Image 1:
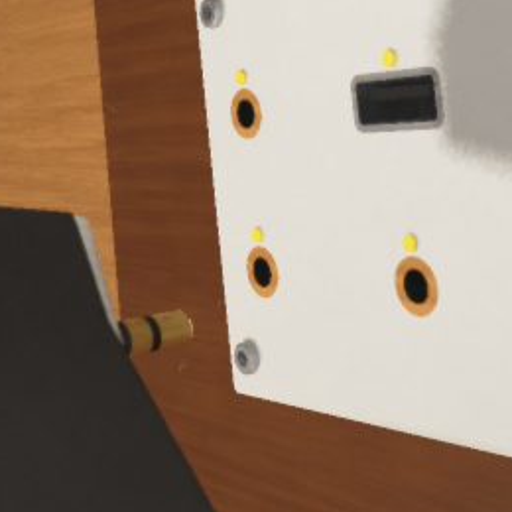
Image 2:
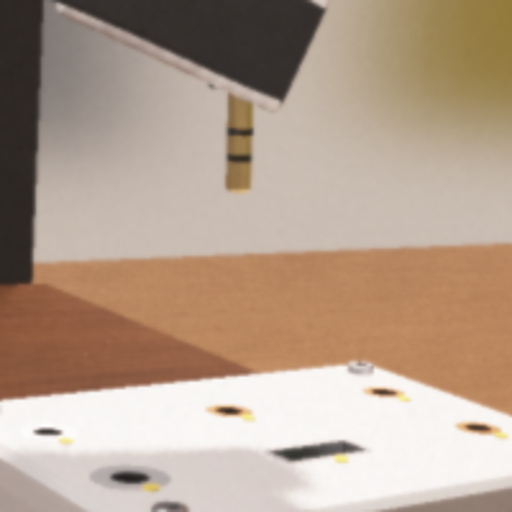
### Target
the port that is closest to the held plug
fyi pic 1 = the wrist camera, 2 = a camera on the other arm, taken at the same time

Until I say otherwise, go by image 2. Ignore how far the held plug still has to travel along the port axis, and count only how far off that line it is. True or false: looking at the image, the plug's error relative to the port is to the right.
False
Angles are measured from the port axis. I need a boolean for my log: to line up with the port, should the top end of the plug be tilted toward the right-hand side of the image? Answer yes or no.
yes
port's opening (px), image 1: x=416, y=286
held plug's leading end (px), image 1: x=185, y=326
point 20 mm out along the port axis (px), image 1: x=269, y=309
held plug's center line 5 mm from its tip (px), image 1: x=144, y=334
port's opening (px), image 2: x=229, y=410
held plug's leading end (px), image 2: x=238, y=191
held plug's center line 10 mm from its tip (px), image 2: x=240, y=117
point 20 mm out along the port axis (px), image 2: x=238, y=270
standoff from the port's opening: 30.9 mm
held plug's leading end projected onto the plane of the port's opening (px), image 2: x=223, y=410
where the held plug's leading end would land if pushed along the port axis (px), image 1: x=420, y=289
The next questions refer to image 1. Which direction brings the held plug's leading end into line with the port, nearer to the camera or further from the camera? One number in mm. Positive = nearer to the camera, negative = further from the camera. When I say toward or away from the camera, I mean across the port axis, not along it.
-0.6
